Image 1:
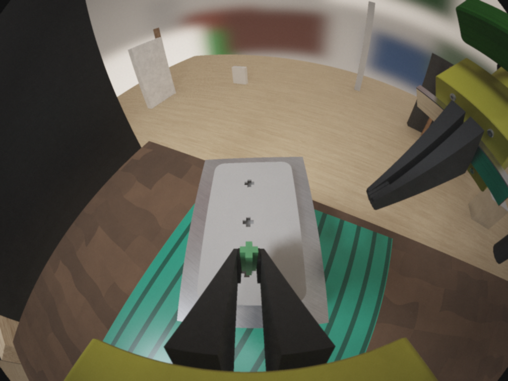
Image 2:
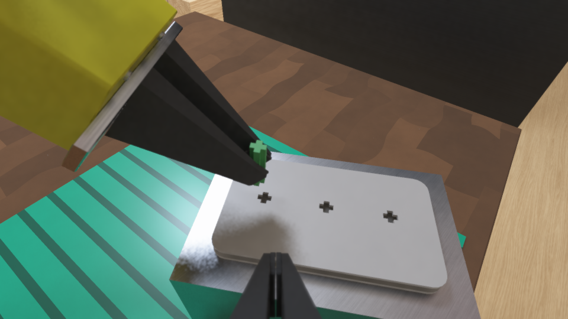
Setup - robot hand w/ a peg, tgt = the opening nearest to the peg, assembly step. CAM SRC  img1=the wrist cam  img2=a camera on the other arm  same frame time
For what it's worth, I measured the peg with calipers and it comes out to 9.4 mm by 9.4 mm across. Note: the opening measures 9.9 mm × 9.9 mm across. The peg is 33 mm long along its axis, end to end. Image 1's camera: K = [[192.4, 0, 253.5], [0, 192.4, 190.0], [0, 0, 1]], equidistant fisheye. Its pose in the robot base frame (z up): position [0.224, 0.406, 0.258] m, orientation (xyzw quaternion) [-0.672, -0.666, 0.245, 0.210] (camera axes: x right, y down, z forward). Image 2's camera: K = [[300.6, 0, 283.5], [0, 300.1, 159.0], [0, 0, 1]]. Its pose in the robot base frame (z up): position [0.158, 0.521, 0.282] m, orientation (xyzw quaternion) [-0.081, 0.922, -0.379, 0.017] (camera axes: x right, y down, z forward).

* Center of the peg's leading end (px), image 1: [248, 268]
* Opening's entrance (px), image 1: [246, 271]
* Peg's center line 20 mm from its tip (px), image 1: [248, 258]
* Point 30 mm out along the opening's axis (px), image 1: [243, 260]
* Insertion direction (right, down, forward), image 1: [0.05, 0.61, 0.79]
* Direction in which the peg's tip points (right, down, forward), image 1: [-0.02, 0.66, 0.75]
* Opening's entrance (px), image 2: [264, 197]
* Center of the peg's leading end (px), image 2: [257, 180]
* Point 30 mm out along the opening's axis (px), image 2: [263, 169]
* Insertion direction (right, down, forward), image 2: [-0.03, 0.70, 0.71]
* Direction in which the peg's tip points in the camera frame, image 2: [-0.08, 0.64, 0.76]
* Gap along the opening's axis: 22 mm
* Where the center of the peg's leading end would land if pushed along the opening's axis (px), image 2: [258, 200]
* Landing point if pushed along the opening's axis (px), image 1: [251, 275]
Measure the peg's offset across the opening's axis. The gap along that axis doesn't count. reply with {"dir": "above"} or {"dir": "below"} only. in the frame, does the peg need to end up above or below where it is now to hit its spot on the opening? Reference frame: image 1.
{"dir": "above"}
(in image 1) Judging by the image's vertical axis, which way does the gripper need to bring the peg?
Up
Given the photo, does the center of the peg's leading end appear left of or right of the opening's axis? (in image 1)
Right
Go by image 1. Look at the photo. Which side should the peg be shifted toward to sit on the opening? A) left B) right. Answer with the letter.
A
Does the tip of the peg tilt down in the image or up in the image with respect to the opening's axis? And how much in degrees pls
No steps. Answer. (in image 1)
3° down
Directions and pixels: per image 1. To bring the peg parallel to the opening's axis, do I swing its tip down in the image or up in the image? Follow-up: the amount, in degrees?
3° up
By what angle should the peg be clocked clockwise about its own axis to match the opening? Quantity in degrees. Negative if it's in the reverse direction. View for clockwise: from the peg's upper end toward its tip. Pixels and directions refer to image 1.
1
